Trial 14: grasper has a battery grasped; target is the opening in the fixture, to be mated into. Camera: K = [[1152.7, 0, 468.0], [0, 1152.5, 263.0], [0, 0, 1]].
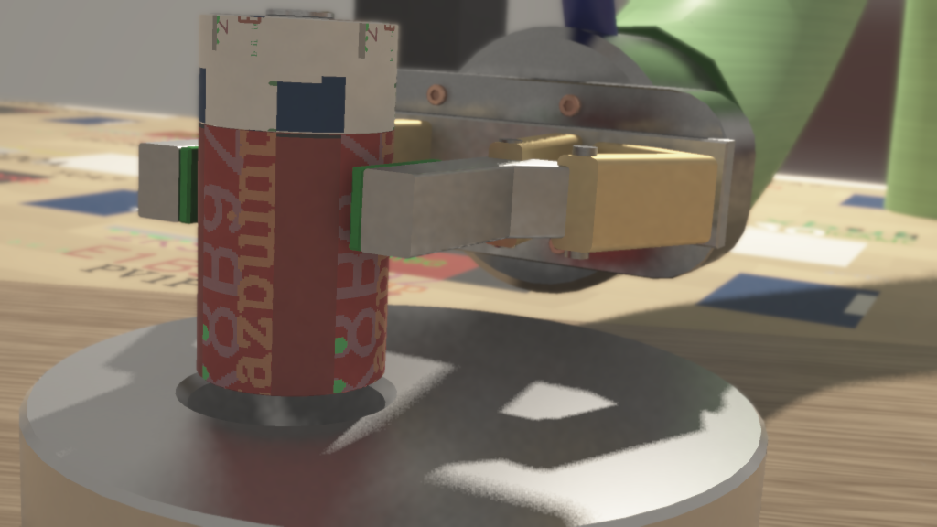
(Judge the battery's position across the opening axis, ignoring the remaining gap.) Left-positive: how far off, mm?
-1 mm
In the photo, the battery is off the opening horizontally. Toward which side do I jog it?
The left side
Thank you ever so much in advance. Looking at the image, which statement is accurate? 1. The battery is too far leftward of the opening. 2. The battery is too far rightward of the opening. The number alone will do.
2
